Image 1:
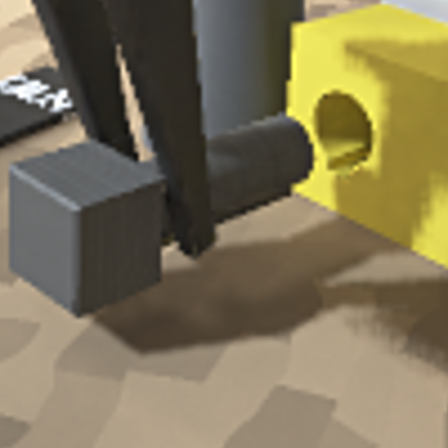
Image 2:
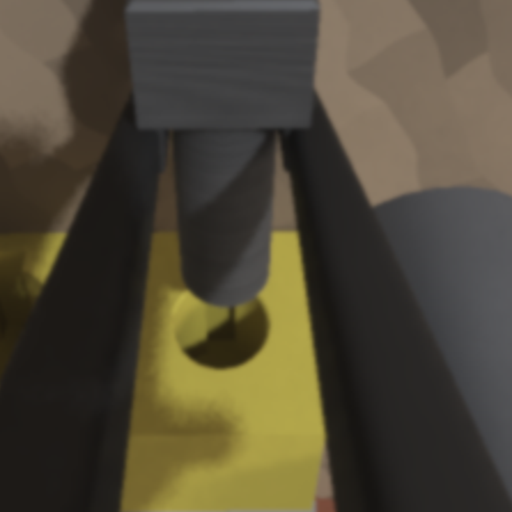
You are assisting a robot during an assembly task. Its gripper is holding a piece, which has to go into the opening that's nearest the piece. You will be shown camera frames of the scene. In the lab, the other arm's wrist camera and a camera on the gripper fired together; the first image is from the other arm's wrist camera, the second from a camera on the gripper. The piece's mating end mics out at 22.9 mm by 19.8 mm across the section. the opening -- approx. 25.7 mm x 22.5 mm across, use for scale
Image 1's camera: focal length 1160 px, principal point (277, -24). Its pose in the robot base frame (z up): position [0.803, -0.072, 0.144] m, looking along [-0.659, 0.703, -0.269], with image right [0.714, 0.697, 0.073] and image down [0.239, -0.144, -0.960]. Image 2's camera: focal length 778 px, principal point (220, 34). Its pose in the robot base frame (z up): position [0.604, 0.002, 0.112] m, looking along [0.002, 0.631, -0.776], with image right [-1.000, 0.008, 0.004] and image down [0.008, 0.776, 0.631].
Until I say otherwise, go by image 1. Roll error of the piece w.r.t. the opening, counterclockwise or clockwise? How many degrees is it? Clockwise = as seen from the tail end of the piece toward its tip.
0°
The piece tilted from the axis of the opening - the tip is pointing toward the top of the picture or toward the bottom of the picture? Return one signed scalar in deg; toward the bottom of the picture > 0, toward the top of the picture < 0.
0
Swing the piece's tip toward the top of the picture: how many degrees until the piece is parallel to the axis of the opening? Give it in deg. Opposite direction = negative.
0
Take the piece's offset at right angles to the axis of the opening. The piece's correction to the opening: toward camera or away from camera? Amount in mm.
Toward camera, 1.4 mm.
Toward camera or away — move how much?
1.4 mm toward the camera.
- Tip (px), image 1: (291, 148)
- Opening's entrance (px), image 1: (342, 130)
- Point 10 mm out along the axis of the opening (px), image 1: (319, 138)
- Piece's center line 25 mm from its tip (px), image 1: (226, 172)
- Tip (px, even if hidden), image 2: (225, 270)
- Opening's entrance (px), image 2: (220, 322)
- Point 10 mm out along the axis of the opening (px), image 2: (220, 298)
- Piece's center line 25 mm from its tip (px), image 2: (224, 197)
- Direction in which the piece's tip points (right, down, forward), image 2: [0.01, 0.78, 0.63]
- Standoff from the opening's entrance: 20.1 mm
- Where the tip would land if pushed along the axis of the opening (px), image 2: (225, 319)
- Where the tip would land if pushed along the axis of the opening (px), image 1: (339, 131)
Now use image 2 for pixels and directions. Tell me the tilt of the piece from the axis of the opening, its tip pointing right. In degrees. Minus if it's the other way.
0
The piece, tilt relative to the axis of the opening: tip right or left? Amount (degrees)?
0°
